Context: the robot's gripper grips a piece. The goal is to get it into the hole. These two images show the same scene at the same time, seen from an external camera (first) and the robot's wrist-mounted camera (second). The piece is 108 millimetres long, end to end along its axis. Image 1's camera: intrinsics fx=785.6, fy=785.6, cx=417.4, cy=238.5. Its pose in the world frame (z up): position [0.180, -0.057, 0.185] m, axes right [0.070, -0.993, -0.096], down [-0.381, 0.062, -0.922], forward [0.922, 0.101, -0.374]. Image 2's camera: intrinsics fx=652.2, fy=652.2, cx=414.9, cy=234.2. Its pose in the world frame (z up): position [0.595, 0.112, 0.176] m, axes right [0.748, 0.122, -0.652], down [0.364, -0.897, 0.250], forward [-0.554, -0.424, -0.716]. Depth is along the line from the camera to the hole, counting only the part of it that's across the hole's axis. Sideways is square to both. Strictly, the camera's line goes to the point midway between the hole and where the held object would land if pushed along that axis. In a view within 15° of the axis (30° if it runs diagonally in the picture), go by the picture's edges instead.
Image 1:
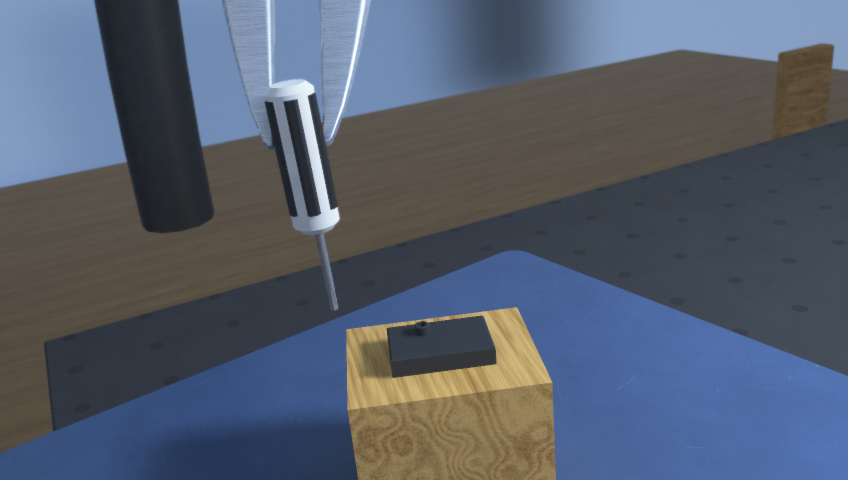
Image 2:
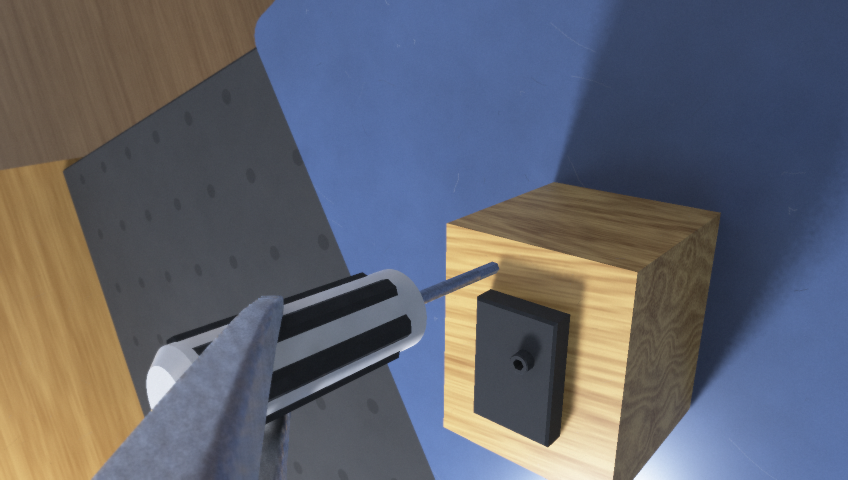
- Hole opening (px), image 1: (421, 324)
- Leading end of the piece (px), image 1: (334, 309)
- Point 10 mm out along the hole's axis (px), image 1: (419, 305)
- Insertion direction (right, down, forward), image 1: [0.10, 0.92, 0.37]
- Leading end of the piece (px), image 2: (494, 267)
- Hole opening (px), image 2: (518, 364)
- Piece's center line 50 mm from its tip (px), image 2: (381, 314)
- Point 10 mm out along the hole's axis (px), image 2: (501, 376)
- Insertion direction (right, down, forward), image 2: [0.65, -0.25, 0.72]
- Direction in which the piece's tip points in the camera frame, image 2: [0.66, -0.20, 0.73]
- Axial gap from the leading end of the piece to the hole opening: 14.8 mm
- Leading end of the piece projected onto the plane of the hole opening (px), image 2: (520, 254)
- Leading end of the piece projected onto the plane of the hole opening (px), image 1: (338, 336)
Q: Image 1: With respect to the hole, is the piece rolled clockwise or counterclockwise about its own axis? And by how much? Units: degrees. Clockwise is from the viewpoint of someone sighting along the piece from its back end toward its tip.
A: Clockwise, 3°
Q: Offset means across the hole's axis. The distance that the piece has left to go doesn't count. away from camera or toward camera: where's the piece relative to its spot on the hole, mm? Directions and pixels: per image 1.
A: toward camera, 1.0 mm
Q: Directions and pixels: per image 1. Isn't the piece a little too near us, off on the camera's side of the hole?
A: Yes
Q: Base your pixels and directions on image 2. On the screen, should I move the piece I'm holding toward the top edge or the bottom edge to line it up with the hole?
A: bottom
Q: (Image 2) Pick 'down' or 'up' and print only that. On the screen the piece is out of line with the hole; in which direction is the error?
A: up
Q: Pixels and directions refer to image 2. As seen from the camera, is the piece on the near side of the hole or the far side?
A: near
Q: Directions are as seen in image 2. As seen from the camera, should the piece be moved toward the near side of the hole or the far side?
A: far
